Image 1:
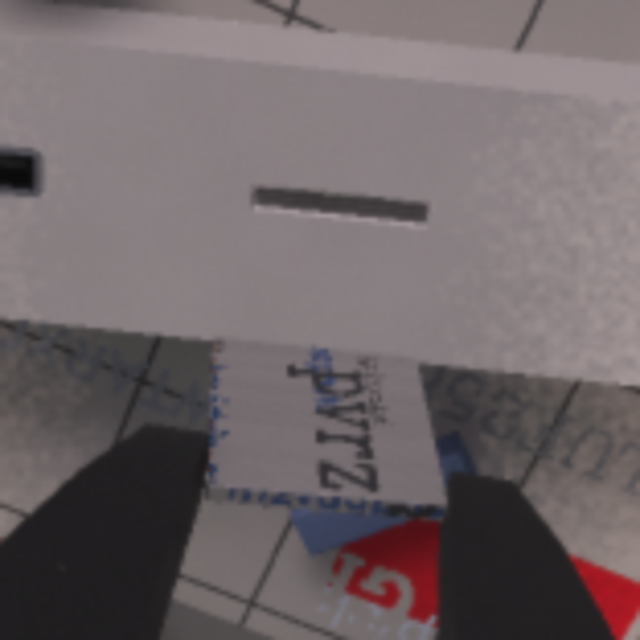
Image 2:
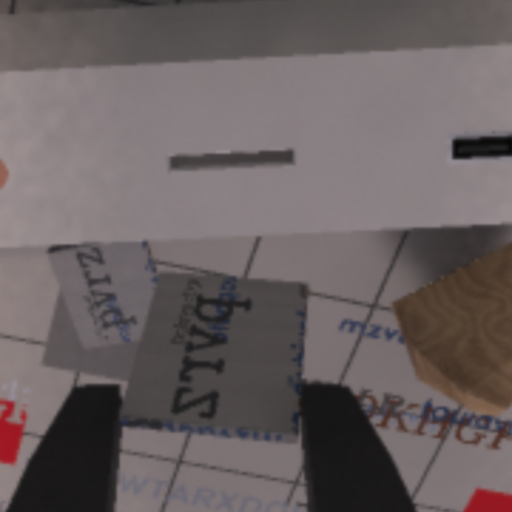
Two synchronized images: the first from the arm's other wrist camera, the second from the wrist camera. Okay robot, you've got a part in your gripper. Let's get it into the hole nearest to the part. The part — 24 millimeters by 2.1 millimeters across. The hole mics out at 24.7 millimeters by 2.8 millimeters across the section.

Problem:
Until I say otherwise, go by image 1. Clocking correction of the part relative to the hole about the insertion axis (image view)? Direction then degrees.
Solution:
CCW 3 deg
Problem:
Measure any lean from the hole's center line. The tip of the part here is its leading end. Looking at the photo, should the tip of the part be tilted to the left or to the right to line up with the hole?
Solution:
To the right.
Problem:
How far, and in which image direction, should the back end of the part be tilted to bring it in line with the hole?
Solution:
8° to the left
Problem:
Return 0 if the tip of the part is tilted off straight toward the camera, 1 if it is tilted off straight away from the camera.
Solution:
0
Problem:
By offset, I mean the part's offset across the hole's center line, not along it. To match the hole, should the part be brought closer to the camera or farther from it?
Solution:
Closer
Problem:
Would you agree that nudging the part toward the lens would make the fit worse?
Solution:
No
